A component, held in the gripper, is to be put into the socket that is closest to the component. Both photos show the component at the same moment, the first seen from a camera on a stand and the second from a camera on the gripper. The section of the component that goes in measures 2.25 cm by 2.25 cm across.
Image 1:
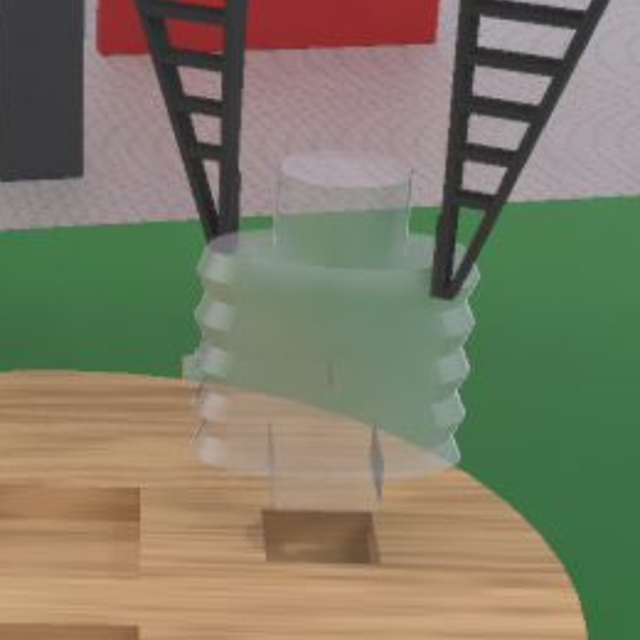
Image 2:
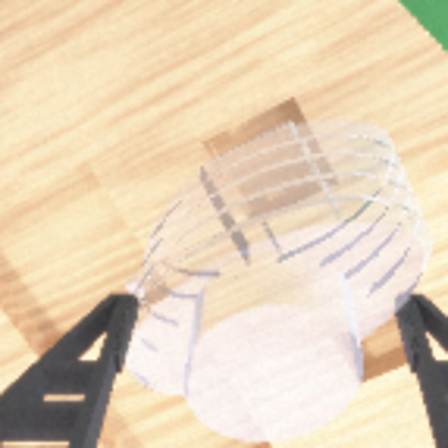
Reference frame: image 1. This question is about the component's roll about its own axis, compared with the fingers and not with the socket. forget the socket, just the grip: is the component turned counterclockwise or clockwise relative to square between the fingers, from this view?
counterclockwise

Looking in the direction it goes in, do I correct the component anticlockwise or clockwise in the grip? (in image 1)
clockwise

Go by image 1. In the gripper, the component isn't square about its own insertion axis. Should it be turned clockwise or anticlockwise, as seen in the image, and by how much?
clockwise, 27°
